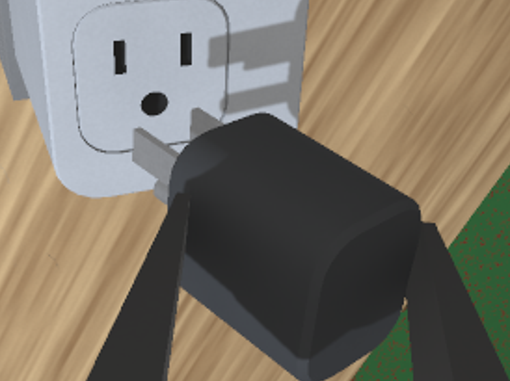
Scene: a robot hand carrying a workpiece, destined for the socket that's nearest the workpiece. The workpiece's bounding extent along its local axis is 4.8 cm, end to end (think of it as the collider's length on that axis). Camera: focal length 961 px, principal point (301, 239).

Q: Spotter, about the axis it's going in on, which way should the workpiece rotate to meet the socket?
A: Counterclockwise
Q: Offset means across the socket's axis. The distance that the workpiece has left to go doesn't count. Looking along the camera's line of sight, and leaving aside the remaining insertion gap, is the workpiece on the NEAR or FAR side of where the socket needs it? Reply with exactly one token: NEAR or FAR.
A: FAR
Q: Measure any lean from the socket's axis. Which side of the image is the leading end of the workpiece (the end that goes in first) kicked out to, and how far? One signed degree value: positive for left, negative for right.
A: 22°
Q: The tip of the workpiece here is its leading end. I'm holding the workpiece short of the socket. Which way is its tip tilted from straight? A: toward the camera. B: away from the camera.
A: A
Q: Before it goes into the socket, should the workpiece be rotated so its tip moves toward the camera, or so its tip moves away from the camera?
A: It should be rotated so its tip moves away from the camera.
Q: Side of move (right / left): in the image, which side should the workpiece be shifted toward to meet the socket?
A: Right
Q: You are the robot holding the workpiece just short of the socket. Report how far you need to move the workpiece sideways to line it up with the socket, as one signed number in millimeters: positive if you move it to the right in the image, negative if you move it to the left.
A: +5.3 mm
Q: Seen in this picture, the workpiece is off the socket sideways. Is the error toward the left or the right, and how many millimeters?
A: Toward the left, 5.3 mm
